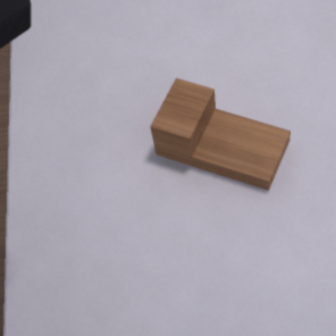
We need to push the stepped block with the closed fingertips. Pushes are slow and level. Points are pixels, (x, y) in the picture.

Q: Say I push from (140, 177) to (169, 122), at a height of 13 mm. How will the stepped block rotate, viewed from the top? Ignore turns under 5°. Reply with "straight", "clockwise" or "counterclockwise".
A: clockwise
